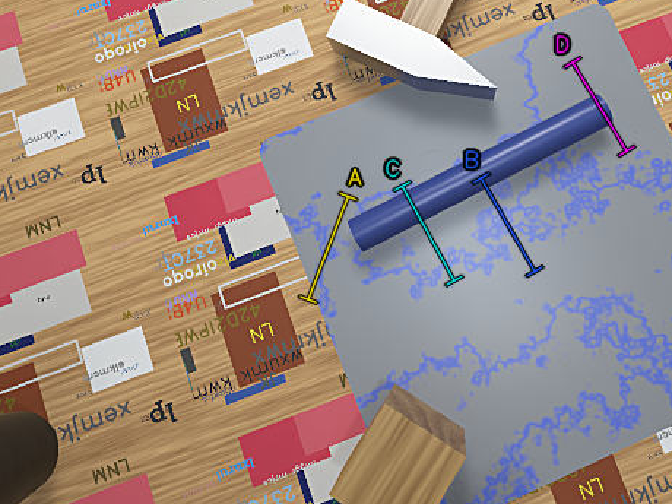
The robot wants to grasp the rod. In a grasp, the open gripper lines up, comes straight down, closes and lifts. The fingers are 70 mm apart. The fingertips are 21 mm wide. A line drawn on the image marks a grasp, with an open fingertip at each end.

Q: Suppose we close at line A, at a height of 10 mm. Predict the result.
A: A finger catches its edge, and pushes it aside.
